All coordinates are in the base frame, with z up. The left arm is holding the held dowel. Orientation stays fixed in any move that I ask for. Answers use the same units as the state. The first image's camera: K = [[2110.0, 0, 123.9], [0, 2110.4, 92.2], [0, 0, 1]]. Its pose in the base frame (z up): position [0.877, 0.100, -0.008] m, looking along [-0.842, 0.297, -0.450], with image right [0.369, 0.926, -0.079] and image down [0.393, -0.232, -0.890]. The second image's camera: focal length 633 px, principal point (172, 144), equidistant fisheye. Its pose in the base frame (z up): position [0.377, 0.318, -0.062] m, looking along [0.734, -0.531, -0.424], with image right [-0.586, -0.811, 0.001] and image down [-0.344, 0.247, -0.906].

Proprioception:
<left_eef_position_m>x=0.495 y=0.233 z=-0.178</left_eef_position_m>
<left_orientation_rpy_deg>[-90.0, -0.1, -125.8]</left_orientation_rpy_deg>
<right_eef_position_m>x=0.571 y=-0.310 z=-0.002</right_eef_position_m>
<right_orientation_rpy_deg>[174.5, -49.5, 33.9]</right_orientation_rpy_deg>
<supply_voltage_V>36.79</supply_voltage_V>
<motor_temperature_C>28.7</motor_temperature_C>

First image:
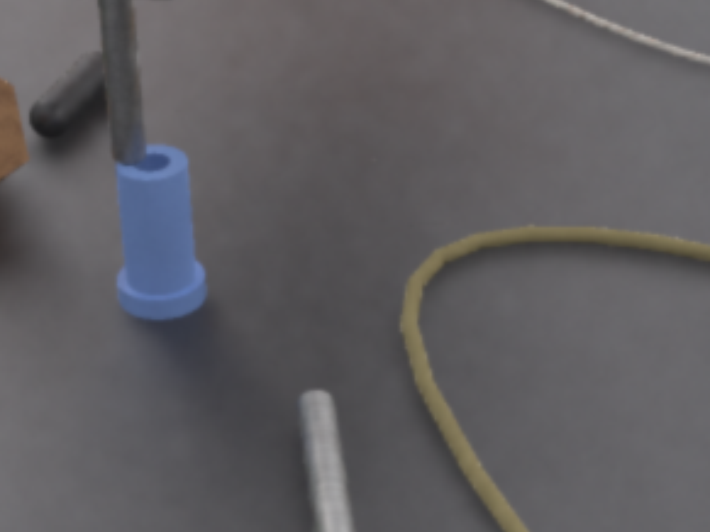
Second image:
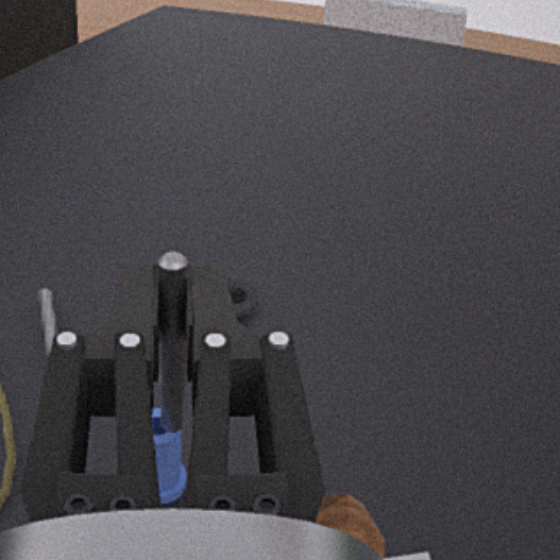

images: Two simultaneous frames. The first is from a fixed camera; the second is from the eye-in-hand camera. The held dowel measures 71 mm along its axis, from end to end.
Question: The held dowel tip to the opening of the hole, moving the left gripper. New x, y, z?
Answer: x=0.498 y=0.237 z=-0.178
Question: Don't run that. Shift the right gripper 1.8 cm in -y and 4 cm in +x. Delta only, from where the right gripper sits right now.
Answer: x=0.040 y=-0.018 z=0.000
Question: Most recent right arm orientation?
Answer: [174.5, -49.5, 33.9]
